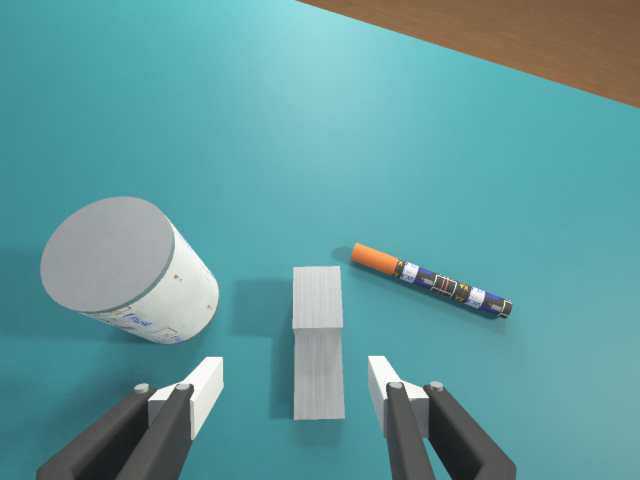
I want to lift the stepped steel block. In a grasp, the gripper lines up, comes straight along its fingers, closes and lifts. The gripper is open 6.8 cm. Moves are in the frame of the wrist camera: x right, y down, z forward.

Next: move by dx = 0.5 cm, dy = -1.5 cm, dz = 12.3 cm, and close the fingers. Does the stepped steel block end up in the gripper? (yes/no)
yes
